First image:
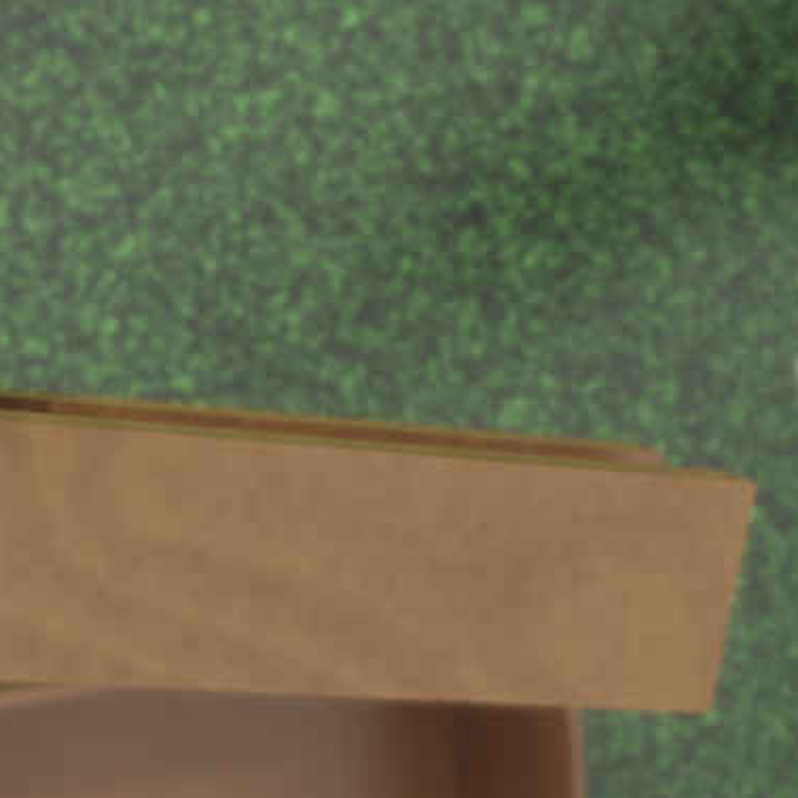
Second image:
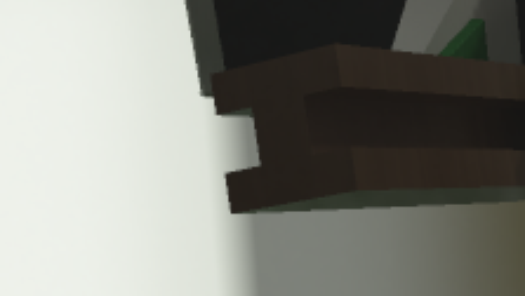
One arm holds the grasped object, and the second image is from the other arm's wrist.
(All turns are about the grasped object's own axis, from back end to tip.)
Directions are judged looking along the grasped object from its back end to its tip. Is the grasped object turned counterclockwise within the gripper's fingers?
no
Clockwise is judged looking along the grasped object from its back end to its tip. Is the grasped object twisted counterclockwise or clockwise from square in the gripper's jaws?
clockwise
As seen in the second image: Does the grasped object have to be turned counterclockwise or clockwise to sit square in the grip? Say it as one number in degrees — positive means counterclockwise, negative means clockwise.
-13
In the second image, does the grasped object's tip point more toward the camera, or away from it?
toward
